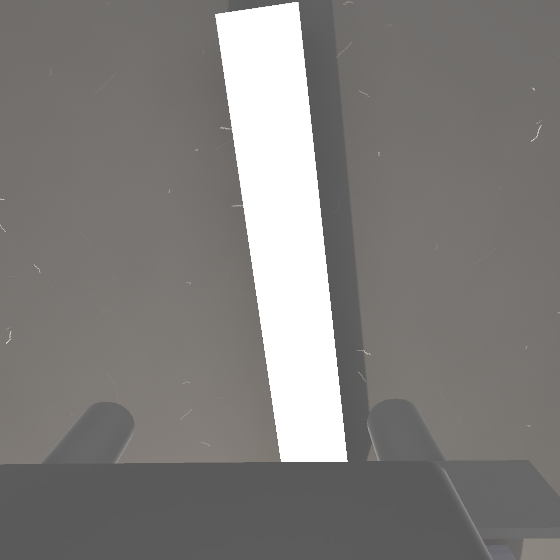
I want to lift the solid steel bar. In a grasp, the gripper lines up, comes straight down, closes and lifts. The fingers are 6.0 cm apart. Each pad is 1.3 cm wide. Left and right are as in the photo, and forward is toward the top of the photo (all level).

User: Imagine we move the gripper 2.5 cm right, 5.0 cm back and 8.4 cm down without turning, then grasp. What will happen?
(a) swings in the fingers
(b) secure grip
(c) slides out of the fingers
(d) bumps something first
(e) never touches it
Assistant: a

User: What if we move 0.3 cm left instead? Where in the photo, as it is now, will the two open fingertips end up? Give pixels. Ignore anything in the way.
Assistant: (125, 420) and (354, 418)

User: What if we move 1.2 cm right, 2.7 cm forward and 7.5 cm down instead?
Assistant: (220, 263) and (367, 261)

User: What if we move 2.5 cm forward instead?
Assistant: (129, 332) and (370, 329)

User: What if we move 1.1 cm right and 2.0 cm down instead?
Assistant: (193, 384) and (390, 382)
